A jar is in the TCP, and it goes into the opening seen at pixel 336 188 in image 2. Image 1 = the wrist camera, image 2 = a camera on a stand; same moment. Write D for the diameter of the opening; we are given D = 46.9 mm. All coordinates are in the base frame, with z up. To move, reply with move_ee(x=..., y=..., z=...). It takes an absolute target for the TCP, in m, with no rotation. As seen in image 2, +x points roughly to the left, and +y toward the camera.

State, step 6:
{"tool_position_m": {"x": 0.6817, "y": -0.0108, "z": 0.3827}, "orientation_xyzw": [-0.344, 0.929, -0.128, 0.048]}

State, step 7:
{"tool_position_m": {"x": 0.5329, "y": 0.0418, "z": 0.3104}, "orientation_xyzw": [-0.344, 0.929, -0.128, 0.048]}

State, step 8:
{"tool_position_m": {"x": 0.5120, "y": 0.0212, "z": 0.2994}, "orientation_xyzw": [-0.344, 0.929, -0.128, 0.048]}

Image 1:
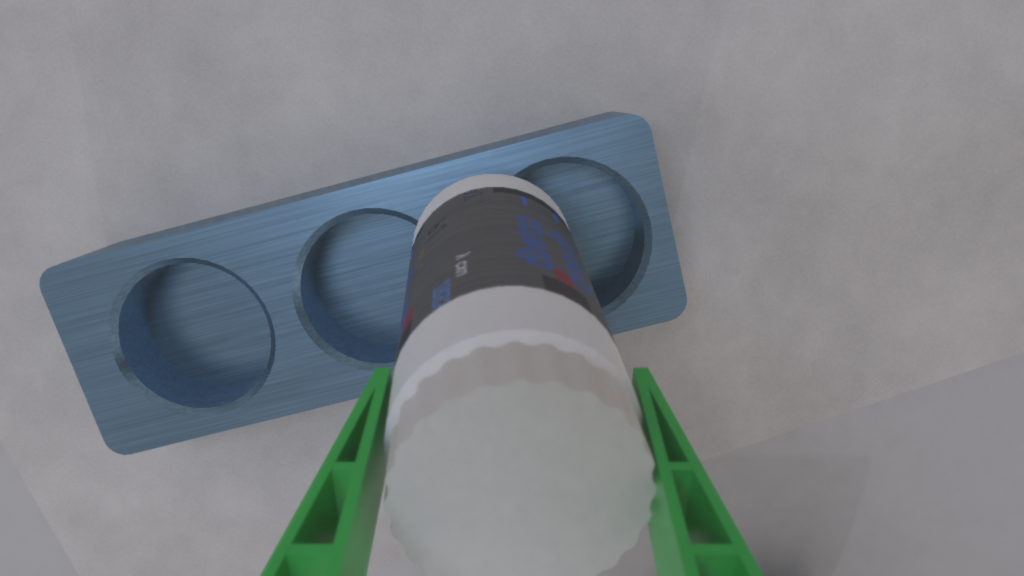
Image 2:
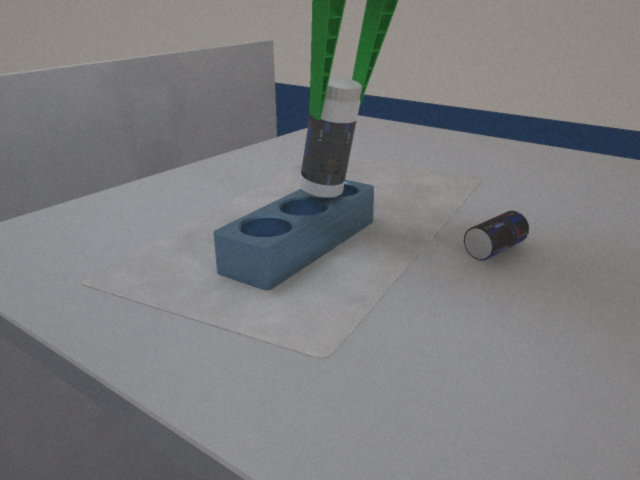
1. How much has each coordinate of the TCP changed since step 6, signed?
{"x": -0.1697, "y": 0.0320, "z": -0.0833}
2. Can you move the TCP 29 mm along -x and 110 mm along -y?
move_ee(x=0.4830, y=-0.0888, z=0.2994)
